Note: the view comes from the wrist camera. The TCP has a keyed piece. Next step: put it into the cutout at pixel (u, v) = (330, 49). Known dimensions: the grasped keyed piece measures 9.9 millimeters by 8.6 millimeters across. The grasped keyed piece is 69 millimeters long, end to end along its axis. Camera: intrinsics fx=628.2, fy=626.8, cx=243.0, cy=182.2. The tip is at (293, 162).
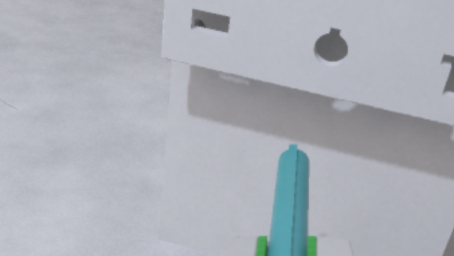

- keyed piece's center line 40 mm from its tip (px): (288, 245)
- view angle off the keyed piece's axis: 27°
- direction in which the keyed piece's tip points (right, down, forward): [0.10, -0.48, 0.87]
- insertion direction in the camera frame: [0.25, -0.51, 0.82]
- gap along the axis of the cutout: 14 mm
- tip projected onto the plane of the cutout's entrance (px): (302, 140)
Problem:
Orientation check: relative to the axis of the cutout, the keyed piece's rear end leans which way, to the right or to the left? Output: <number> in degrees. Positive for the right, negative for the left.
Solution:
7
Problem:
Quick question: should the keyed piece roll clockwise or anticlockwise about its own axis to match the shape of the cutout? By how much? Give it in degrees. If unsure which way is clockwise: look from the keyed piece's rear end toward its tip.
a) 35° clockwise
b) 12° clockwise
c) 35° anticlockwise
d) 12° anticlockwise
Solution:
b
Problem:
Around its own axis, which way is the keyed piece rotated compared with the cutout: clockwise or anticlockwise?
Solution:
anticlockwise
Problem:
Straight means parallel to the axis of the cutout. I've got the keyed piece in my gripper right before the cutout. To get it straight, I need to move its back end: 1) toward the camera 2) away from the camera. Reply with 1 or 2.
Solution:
2
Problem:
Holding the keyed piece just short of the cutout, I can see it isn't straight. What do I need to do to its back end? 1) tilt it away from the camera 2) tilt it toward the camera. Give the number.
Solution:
1
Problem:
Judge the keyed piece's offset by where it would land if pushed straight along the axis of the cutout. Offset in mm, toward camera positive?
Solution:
-29 mm
